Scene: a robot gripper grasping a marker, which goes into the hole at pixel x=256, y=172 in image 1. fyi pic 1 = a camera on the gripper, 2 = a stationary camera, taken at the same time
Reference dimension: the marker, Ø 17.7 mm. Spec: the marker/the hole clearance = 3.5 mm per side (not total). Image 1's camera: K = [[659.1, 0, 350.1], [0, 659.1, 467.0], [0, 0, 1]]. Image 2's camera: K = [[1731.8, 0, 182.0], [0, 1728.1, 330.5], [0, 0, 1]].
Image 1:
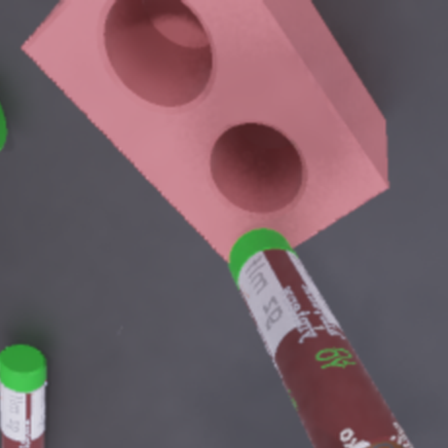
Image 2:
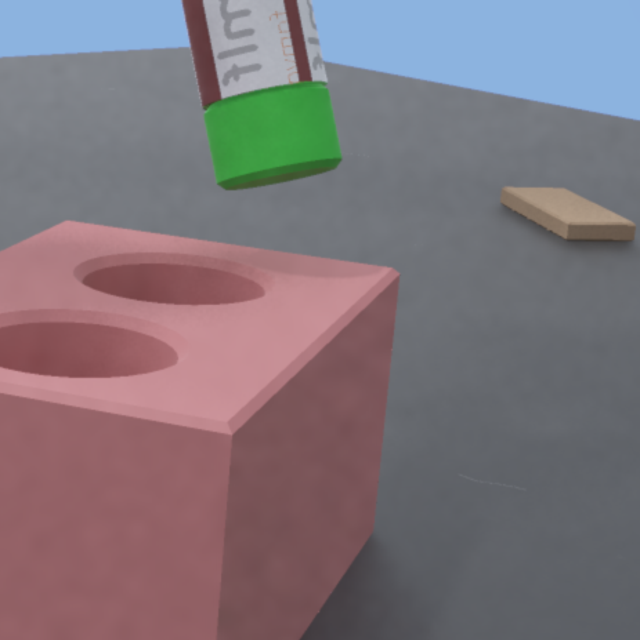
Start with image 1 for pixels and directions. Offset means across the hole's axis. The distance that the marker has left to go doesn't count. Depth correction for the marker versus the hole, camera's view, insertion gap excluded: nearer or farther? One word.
nearer
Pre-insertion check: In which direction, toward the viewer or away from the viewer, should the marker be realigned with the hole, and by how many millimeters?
Toward the viewer, 16.6 mm
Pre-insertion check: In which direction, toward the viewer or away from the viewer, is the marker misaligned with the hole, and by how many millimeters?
Away from the viewer, 16.6 mm
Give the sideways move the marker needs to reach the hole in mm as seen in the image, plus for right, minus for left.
-4.9 mm
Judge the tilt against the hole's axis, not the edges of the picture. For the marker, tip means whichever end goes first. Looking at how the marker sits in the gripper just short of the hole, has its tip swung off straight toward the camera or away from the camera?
Its tip has swung 9° away from the camera.
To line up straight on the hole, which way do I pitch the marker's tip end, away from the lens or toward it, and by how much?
Toward the lens, 9°
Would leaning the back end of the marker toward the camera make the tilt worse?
Yes
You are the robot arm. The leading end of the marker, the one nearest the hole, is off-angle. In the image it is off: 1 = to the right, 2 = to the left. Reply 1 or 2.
2
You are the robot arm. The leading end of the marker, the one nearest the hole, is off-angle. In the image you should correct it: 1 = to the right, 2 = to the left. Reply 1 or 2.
1
